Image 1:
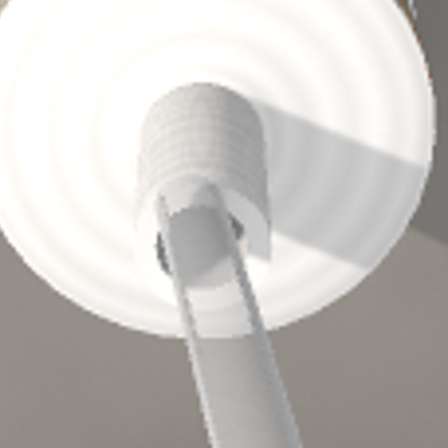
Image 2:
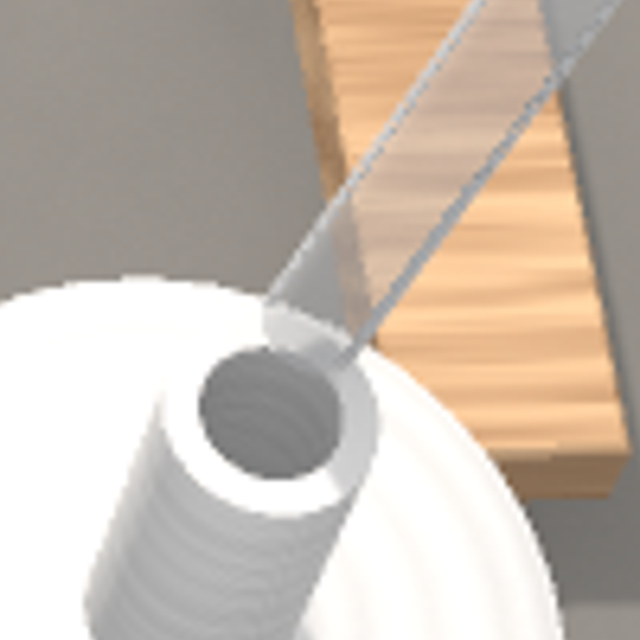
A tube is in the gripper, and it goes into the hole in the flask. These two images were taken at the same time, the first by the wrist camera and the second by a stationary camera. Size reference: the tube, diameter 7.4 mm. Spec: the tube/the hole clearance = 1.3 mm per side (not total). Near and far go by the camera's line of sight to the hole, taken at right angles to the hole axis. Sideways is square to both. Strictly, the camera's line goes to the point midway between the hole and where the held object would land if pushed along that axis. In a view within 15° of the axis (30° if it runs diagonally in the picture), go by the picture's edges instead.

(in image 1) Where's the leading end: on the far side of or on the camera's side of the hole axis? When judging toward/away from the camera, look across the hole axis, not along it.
camera's side

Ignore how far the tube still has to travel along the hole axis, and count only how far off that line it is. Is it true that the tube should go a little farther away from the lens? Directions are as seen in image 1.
Yes

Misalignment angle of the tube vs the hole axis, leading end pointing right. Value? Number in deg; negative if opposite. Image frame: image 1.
-6

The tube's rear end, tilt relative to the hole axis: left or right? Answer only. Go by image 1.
right

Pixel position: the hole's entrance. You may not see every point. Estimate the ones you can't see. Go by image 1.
(202, 247)

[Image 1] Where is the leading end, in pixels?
(189, 206)

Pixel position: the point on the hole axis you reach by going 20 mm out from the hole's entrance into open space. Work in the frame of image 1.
(202, 331)

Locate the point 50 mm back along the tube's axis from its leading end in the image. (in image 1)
(253, 434)

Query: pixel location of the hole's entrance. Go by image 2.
(271, 413)

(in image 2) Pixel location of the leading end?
(313, 323)

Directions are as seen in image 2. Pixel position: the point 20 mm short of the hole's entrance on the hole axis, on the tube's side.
(329, 273)

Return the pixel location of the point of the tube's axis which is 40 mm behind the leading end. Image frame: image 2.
(497, 67)

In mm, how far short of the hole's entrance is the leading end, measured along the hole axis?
2.7 mm

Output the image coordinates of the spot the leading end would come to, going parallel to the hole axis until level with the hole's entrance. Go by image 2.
(305, 342)

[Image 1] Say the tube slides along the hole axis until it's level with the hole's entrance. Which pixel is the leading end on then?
(190, 196)
